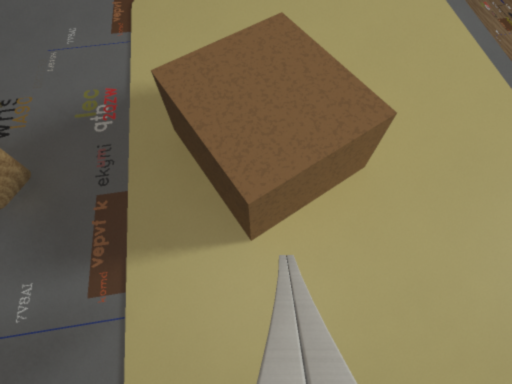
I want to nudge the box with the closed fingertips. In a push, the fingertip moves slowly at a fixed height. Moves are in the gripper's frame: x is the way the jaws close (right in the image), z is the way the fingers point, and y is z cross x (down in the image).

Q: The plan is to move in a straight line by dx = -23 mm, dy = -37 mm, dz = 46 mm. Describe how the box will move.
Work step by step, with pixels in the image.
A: The push goes from (285, 260) to (227, 130).
In the image, it goes mostly up.
The center of mass is at (267, 122). Projected to the push's height, it's at (267, 101).
The push's line passes left of the center of mass.
Pushing up, left of the center of mass, turns it clockwise.
Answer: It slides, and turns clockwise by about 25° (seen from above).
